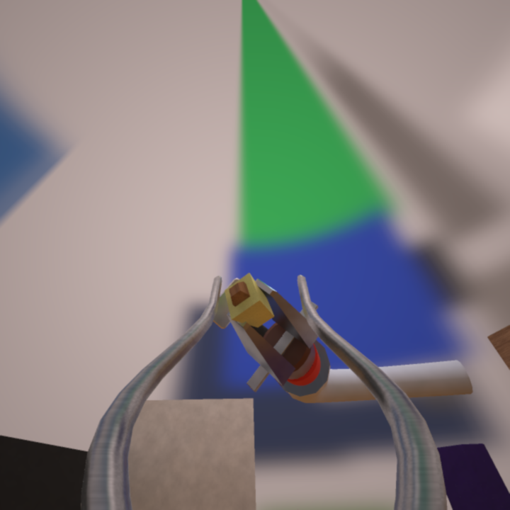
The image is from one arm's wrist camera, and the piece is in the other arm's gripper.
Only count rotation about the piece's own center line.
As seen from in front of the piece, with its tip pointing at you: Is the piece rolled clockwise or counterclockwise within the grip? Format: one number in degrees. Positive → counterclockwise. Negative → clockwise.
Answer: -27
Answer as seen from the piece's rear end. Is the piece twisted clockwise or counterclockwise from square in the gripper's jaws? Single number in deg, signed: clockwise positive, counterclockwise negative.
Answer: -27
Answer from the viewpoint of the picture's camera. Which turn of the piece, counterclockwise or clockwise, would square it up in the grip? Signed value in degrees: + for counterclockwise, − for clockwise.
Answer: +27
